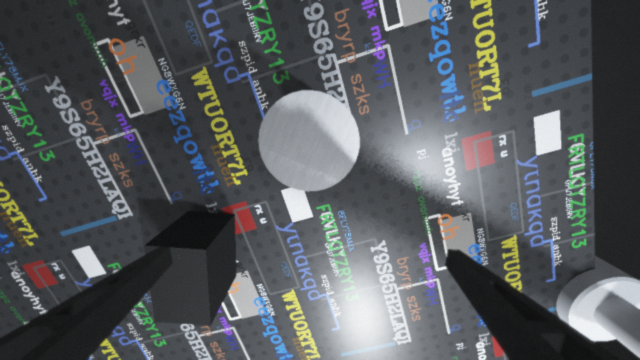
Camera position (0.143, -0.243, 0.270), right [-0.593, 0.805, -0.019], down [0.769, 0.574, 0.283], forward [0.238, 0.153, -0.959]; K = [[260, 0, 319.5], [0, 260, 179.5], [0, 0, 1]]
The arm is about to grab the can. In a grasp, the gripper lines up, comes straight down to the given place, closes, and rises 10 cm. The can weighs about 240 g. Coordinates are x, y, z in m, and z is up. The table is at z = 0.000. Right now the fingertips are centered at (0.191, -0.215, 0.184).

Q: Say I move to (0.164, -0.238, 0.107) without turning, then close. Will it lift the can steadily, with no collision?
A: Yes

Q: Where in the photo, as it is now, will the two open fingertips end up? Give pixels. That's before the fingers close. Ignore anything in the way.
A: (229, 137) and (395, 137)

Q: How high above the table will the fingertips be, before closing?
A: 0.107 m
